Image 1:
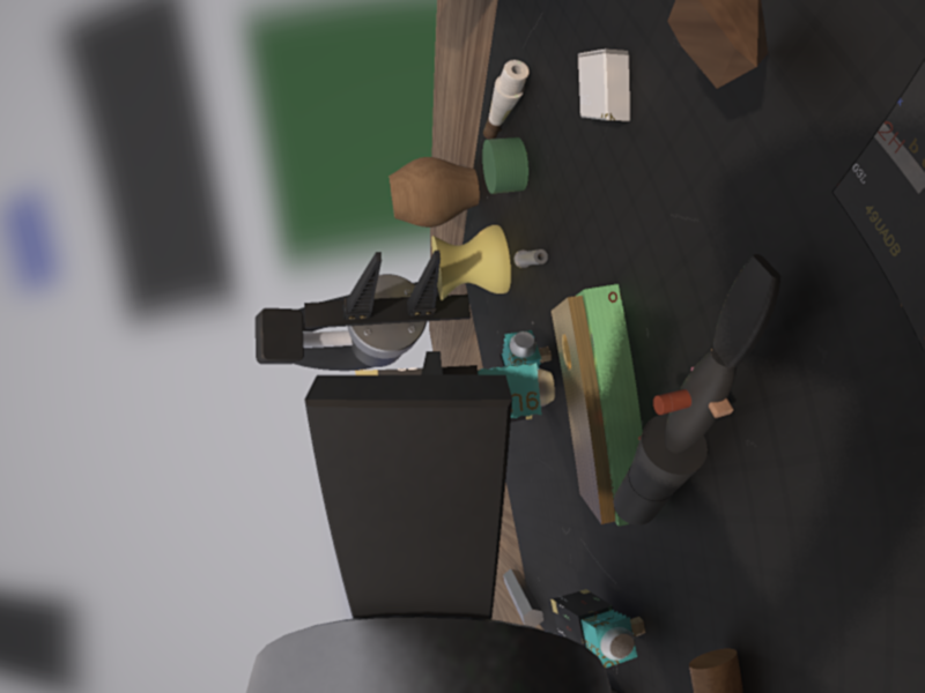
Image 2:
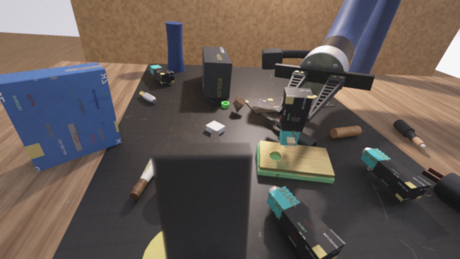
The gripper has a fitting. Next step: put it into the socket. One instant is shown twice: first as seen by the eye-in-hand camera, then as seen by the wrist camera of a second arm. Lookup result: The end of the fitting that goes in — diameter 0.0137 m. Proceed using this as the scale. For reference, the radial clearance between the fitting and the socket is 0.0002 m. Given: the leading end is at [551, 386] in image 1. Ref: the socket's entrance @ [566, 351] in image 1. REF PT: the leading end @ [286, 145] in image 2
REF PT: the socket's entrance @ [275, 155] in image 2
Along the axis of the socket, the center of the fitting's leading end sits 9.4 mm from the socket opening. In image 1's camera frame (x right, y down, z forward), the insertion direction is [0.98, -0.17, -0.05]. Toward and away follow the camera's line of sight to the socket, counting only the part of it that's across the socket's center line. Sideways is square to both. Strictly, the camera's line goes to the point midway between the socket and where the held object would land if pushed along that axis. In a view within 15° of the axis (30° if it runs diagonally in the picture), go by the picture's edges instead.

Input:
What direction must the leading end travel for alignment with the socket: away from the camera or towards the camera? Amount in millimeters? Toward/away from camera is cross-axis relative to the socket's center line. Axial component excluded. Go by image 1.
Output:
away, 9 mm
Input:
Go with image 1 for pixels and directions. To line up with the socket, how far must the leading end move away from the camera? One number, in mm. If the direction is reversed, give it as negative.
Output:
9
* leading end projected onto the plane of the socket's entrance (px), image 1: [575, 381]
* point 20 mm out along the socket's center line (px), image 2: [279, 143]
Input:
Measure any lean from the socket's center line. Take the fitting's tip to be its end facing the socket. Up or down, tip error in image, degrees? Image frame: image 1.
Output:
Down 4°
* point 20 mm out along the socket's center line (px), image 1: [515, 360]
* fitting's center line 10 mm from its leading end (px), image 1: [524, 389]
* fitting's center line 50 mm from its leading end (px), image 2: [295, 108]
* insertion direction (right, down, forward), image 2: [-0.07, 0.74, 0.67]
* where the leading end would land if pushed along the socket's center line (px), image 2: [284, 150]
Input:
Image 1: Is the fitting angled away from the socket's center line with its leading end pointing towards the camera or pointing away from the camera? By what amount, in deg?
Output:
away, 4°
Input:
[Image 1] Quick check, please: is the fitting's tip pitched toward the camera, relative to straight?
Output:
No
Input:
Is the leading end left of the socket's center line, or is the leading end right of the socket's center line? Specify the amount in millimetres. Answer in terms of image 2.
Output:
right, 8 mm
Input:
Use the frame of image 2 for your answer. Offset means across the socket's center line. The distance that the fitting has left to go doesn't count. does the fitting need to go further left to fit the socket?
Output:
yes
